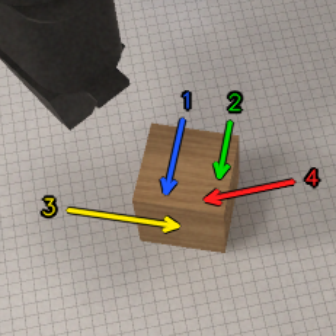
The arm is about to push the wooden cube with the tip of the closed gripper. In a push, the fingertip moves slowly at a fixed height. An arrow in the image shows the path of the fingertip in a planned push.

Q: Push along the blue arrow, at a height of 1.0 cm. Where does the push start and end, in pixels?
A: From [182, 120] to [166, 192]

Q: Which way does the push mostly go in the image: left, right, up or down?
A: down

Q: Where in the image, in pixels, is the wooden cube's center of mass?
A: [188, 189]

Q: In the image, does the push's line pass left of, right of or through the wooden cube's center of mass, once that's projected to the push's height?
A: Left of it

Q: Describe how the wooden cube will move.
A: It slides, and turns counterclockwise by about 45° (seen from above).
